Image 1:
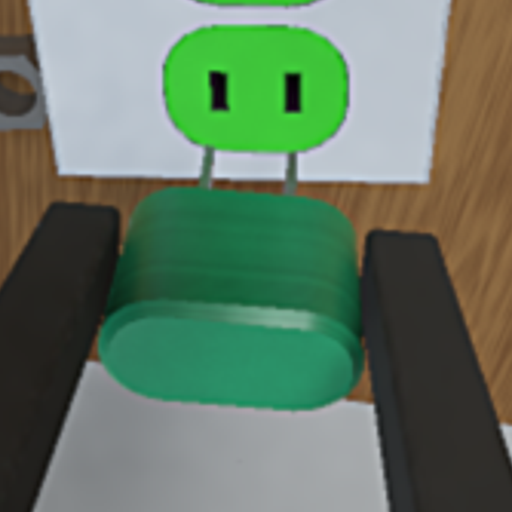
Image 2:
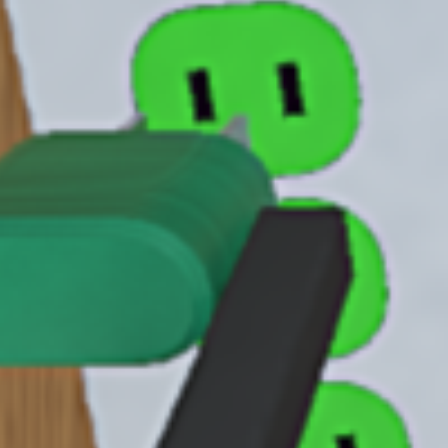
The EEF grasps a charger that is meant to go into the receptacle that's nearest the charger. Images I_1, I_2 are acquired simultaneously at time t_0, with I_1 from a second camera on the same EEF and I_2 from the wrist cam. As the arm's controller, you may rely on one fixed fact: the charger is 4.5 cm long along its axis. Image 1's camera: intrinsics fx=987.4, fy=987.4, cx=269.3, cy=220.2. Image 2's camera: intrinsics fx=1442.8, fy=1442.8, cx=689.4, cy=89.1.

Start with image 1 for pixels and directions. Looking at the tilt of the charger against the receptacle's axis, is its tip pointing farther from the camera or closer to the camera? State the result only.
farther
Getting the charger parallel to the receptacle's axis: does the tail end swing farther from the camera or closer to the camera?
farther
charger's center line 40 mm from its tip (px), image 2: (64, 276)
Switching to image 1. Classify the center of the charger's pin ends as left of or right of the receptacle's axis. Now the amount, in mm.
0 mm
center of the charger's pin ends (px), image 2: (194, 135)
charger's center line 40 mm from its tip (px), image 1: (233, 337)
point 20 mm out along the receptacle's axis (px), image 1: (248, 159)
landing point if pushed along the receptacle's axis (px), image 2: (243, 92)
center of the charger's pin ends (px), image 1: (250, 164)
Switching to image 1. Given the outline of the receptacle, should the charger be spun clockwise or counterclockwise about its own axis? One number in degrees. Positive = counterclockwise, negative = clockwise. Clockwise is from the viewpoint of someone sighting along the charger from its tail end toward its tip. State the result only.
5
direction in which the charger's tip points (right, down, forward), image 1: [0.04, -0.57, 0.82]
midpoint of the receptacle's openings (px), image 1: (255, 92)
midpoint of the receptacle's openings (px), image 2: (246, 92)
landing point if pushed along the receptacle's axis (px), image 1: (257, 93)
